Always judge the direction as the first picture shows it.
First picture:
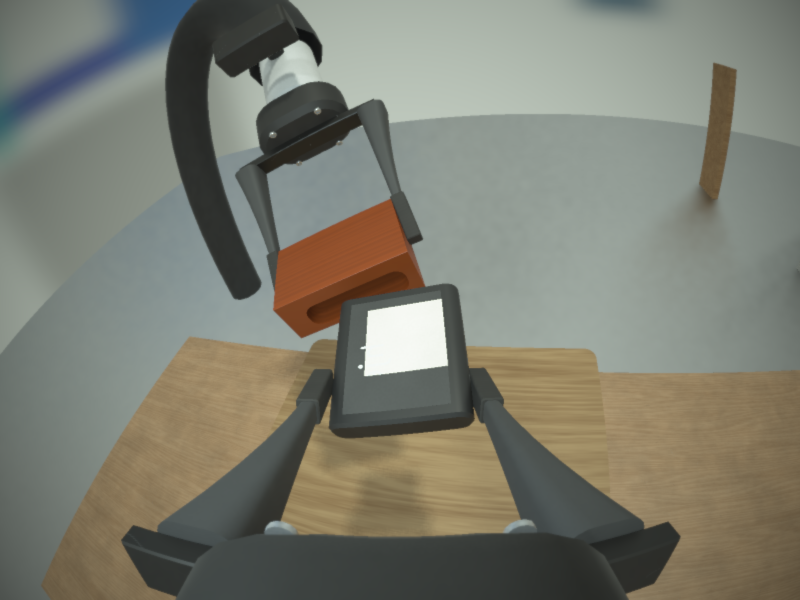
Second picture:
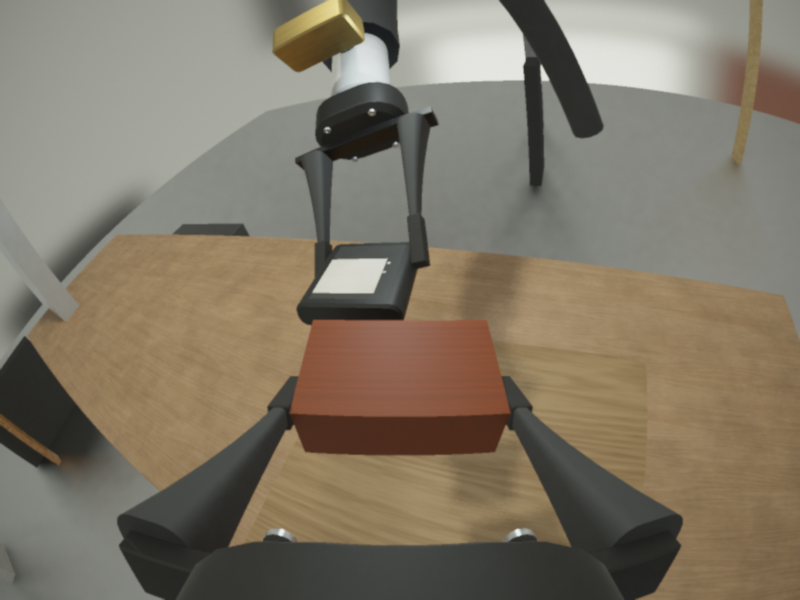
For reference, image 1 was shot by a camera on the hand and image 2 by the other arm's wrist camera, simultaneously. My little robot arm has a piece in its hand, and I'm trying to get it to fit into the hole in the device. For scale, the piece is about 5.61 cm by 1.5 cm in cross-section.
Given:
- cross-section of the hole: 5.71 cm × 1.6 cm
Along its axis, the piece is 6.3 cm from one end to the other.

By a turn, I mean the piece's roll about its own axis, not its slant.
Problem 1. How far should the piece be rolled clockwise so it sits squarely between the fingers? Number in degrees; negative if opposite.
14.0
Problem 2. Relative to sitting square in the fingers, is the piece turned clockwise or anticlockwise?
anticlockwise
